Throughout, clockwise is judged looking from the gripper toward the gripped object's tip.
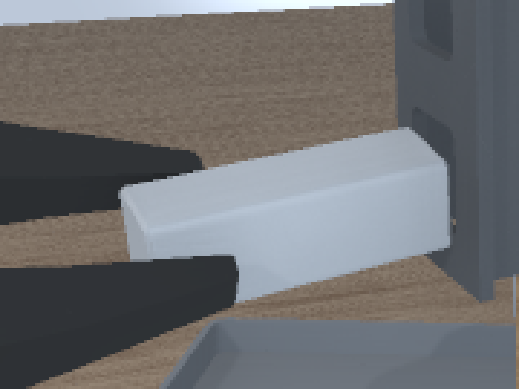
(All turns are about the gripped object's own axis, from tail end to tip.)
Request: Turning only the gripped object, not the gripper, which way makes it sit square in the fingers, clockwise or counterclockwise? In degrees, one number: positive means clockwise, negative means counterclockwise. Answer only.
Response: 17
